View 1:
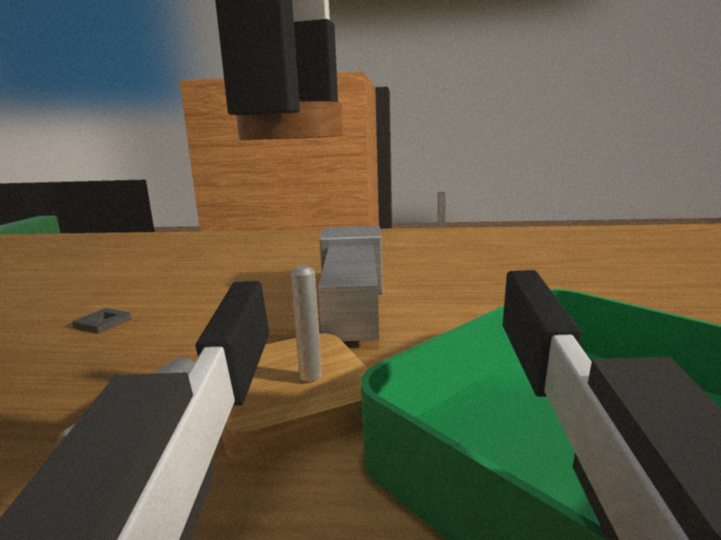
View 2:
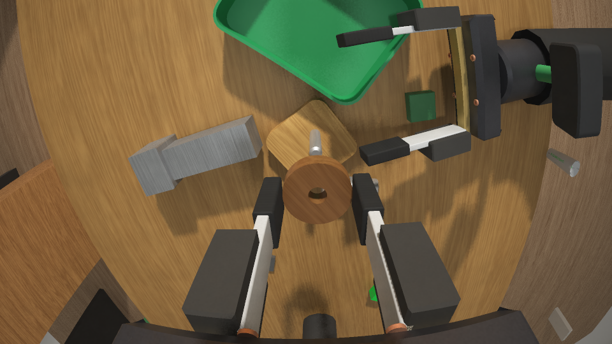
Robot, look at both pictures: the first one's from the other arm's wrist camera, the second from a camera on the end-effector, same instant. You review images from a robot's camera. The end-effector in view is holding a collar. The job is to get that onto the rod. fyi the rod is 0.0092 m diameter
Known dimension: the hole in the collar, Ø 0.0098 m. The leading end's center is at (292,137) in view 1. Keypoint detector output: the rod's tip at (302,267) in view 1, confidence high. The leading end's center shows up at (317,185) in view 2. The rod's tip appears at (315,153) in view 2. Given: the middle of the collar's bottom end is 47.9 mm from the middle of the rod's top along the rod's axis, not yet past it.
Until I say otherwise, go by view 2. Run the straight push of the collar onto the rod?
Yes. It's lined up and straight, so slide it straight on.

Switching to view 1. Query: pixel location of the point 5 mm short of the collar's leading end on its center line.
(291,123)

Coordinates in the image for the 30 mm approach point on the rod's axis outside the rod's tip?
(296,188)

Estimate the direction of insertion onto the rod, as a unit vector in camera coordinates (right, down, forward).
[0.03, 0.96, 0.28]

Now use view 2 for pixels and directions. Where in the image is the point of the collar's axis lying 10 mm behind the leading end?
(317,194)

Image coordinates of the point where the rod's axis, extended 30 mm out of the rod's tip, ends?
(316,171)

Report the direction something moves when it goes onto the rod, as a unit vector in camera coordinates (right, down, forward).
[0.02, -0.42, 0.91]

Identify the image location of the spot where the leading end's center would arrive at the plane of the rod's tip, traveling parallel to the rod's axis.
(315,153)

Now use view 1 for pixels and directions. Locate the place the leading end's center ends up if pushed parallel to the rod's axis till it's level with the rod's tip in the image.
(302,267)
